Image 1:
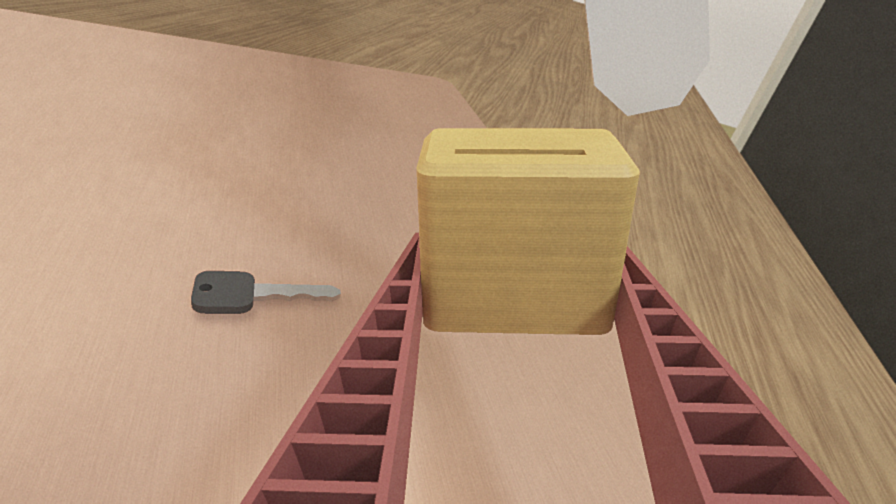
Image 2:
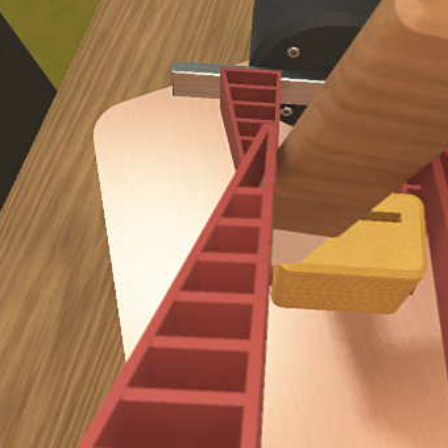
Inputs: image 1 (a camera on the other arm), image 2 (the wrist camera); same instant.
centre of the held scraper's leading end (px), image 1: (652, 110)
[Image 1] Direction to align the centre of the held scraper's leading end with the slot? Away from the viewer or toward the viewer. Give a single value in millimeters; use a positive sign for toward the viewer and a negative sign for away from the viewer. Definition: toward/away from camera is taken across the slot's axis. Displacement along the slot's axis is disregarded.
23.1
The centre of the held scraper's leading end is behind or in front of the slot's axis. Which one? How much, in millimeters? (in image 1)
23.1 mm behind
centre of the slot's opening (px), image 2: (357, 215)
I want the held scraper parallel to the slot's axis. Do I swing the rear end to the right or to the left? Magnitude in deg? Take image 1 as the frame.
13° right
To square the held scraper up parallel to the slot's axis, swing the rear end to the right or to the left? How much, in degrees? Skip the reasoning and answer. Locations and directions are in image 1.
13° right
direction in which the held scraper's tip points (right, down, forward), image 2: [-0.26, 0.41, 0.88]
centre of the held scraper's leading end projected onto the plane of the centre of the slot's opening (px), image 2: (249, 266)
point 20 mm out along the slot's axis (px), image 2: (369, 184)
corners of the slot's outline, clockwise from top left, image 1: (454, 148), (584, 149), (586, 154), (454, 154)
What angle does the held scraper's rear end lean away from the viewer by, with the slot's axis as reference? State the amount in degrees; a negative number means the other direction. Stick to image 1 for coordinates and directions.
1
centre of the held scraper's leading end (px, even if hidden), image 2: (249, 261)
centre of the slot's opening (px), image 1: (519, 151)
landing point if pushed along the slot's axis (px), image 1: (650, 126)
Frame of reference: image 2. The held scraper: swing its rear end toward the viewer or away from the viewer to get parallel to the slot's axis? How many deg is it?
1° away
